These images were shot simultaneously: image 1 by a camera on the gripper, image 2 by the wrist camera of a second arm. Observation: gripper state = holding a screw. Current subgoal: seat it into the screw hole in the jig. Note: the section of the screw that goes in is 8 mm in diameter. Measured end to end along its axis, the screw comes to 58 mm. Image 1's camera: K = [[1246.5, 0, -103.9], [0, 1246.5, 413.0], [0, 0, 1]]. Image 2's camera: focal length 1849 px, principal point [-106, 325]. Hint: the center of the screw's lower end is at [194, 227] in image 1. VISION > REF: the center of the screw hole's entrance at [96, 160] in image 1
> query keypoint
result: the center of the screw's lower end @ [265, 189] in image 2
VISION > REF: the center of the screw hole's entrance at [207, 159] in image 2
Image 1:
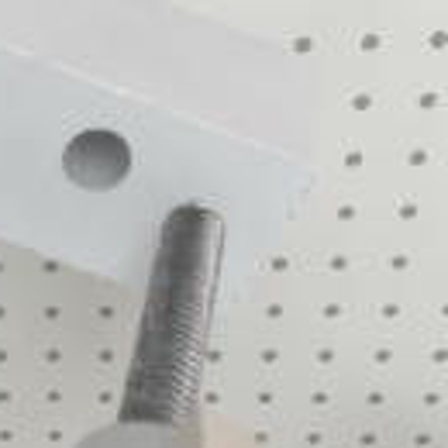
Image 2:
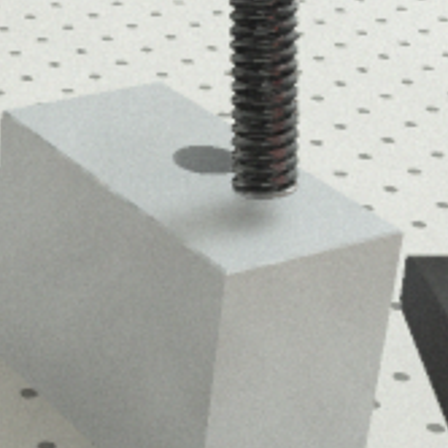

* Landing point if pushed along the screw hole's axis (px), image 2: [262, 210]
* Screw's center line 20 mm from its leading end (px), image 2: [263, 23]
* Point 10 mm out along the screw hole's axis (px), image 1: [95, 199]
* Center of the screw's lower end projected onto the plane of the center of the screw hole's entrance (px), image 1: [193, 216]
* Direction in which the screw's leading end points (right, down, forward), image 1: [0.28, -0.61, 0.74]

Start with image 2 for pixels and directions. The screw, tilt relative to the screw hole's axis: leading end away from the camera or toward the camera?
Toward
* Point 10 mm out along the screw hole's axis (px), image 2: [215, 85]

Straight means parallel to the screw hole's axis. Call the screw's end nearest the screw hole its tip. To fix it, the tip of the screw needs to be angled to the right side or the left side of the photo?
It needs to be angled to the left side.

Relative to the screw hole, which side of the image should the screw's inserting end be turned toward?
Left
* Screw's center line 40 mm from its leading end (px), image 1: [155, 421]
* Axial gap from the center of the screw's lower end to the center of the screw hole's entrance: 2.8 mm

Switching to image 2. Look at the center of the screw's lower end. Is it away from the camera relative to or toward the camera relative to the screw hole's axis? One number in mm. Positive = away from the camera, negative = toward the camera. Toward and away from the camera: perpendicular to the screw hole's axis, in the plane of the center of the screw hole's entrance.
-13.0

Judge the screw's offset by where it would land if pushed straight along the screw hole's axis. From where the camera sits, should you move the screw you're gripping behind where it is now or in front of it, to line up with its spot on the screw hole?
Behind

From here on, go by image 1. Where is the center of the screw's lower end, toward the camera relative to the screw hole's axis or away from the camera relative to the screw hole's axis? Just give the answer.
Away
